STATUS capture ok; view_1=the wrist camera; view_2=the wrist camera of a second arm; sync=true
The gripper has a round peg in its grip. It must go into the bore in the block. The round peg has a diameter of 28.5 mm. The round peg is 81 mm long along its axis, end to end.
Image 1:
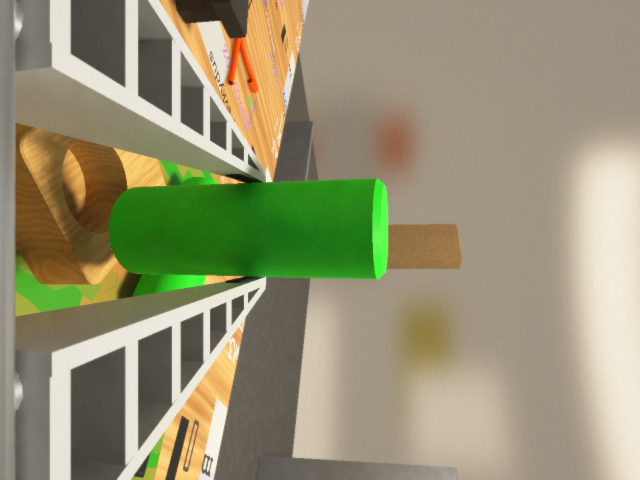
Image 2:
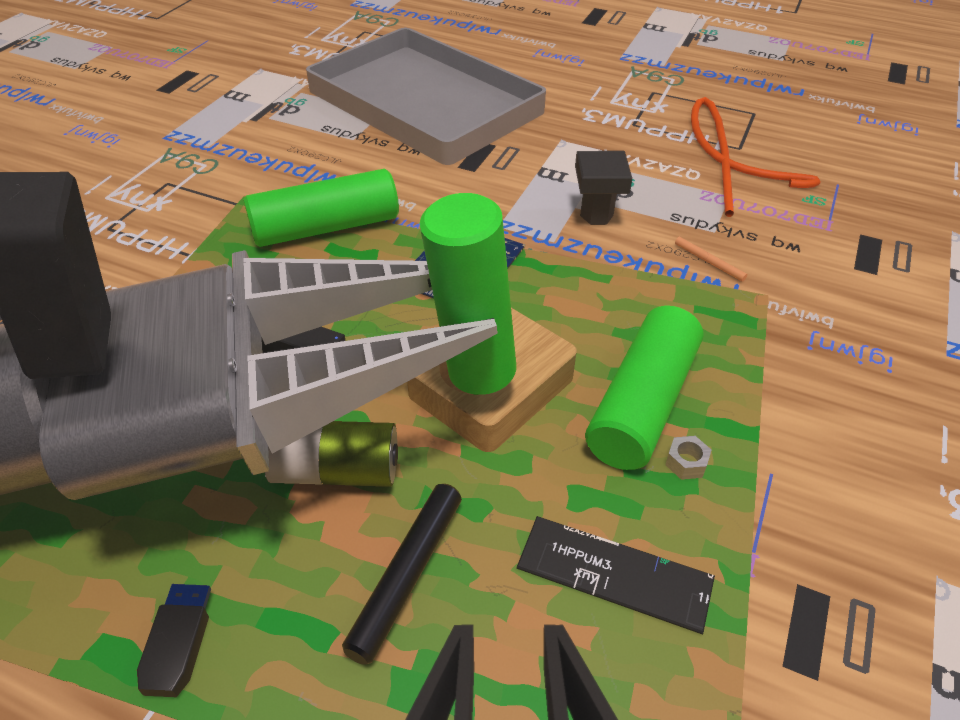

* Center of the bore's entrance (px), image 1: (98, 184)
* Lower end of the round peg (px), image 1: (135, 230)
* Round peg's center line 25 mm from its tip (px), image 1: (204, 230)
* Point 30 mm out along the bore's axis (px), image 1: (183, 182)
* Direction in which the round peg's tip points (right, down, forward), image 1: [-0.97, 0.00, 0.24]
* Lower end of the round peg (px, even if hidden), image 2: (482, 371)
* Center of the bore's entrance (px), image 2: (476, 367)
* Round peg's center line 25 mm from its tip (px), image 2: (476, 329)
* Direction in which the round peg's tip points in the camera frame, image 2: [0.10, 0.66, 0.74]
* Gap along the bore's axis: 13.8 mm
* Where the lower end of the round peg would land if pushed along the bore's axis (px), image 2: (482, 393)
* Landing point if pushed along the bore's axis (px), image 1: (97, 231)
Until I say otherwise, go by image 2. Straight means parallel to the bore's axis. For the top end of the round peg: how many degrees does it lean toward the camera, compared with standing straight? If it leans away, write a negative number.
+2°
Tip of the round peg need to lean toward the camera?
Yes
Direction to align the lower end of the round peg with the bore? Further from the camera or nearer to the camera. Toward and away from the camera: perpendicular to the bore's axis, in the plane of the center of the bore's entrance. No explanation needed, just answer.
Further
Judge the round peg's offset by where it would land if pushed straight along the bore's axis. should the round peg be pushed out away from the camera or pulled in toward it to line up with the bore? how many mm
pushed out away from the camera, 15.3 mm
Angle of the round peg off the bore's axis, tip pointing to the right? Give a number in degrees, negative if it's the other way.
6
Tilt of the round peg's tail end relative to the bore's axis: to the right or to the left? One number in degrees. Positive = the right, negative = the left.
-6
